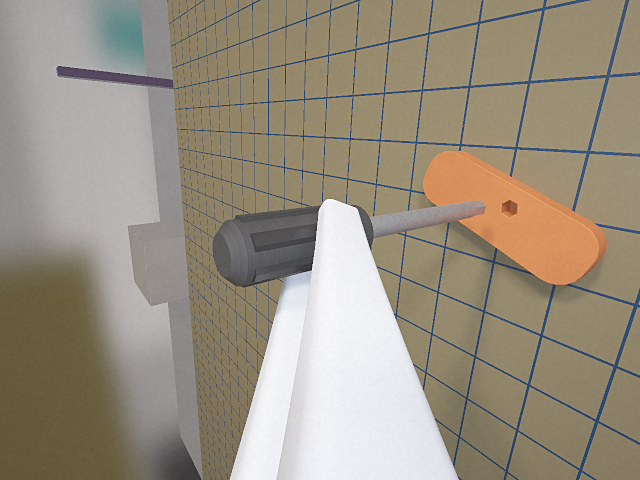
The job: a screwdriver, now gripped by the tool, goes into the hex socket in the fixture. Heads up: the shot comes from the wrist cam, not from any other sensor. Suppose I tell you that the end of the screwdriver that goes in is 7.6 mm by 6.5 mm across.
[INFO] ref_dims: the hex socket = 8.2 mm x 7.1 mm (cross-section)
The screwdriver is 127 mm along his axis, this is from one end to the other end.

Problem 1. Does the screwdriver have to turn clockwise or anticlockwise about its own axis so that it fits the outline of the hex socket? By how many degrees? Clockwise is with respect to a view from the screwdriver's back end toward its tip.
13.9° anticlockwise
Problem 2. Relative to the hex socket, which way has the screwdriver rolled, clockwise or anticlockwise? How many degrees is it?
13.9° clockwise
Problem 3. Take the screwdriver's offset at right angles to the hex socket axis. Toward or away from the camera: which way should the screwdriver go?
Toward the camera
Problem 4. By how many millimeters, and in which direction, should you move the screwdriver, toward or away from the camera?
7 mm toward the camera
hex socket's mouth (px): (508, 208)
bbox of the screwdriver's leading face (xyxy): [472, 201, 485, 214]
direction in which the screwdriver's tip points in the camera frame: [0.78, -0.15, 0.60]
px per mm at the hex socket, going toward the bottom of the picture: 2.1
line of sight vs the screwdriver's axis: 28.2°
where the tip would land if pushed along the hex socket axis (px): (492, 205)
